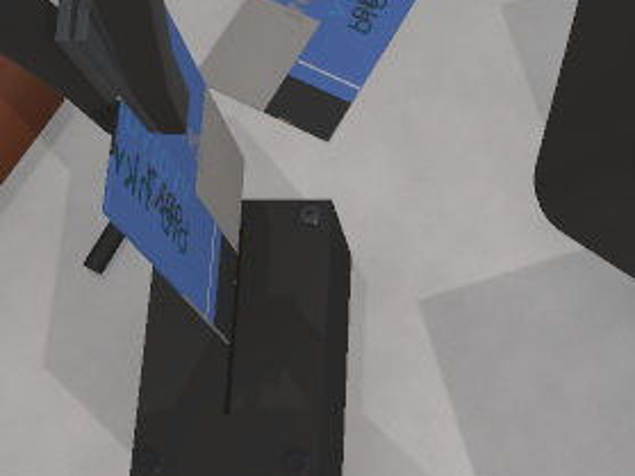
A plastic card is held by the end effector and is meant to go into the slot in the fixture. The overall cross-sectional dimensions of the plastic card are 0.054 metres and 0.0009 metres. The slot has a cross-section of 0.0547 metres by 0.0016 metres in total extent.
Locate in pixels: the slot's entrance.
(234, 314)

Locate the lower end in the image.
(236, 249)

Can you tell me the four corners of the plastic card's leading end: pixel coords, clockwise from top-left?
(241, 164), (244, 164), (230, 338), (227, 338)

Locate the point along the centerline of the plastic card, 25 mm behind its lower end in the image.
(211, 211)

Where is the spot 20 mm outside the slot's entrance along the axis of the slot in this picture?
(214, 290)

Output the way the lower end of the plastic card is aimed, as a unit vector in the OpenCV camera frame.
[0.00, 0.29, 0.96]

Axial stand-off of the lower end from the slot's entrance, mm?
1 mm

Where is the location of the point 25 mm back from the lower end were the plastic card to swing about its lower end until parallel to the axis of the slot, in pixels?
(211, 211)

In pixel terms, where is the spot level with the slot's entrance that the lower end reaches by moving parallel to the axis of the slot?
(237, 251)

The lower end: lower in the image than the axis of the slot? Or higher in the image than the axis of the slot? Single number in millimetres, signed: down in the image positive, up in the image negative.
-18

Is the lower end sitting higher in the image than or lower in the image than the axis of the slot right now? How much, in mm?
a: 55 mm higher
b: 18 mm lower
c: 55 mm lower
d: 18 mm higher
d

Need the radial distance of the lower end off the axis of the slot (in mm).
18
